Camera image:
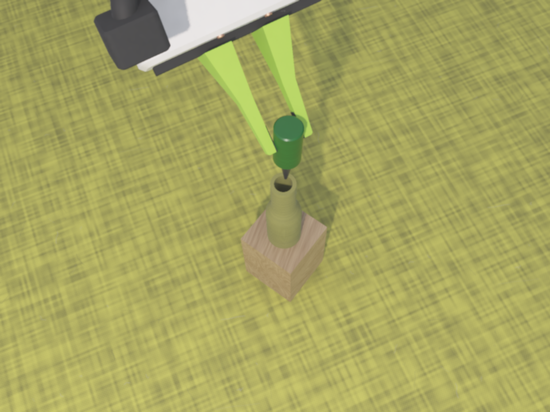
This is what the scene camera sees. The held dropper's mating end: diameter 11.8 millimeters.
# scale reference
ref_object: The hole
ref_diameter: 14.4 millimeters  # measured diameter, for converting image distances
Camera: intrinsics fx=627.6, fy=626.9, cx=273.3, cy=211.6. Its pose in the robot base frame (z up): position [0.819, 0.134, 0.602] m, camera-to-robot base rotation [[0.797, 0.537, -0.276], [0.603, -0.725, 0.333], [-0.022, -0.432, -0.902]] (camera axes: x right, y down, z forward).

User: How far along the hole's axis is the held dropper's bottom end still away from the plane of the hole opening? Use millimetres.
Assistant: 3 mm

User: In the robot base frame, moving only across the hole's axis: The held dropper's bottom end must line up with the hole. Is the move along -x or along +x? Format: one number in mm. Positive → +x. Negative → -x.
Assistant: 1

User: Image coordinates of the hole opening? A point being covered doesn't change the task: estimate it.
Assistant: (283, 183)

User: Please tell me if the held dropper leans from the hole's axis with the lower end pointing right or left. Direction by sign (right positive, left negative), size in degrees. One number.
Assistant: -2

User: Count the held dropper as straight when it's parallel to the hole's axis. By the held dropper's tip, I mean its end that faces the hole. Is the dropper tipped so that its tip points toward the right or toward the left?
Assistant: Its tip points toward the left.

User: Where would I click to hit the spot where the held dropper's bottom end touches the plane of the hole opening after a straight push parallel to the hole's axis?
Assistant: (285, 179)

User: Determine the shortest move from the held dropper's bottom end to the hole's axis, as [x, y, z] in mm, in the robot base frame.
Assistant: [0.7, -4.1, 0.0]

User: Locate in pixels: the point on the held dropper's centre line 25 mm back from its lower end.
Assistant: (286, 161)

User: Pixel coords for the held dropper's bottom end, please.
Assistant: (285, 178)

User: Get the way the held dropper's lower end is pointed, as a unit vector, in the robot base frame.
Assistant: [-0.03, -0.02, -1.00]

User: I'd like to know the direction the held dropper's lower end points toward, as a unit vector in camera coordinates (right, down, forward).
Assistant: [-0.01, 0.43, 0.90]

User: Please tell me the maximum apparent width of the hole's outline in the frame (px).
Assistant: 19 px

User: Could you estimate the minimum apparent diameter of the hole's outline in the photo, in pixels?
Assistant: 16 px

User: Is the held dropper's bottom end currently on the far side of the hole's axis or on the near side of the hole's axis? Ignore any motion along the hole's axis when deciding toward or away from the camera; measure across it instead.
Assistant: Far side

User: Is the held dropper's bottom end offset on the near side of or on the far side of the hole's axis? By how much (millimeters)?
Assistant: Far side, 4 mm

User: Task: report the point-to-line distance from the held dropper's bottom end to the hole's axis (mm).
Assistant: 4 mm
